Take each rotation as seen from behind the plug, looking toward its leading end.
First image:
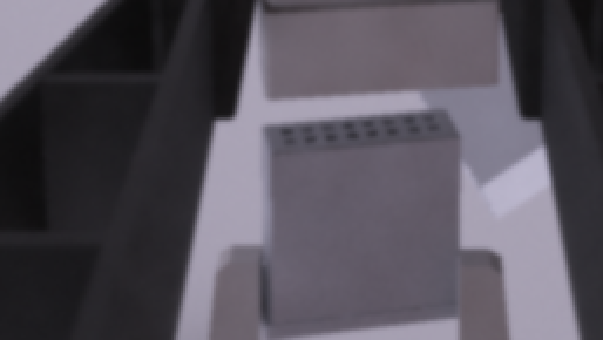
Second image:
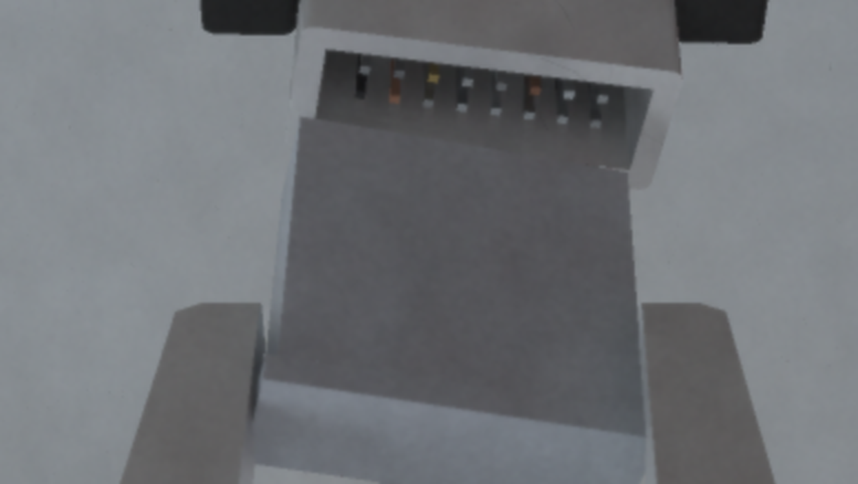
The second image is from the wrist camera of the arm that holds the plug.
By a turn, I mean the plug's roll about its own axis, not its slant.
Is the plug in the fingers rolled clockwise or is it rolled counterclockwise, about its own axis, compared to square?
Clockwise
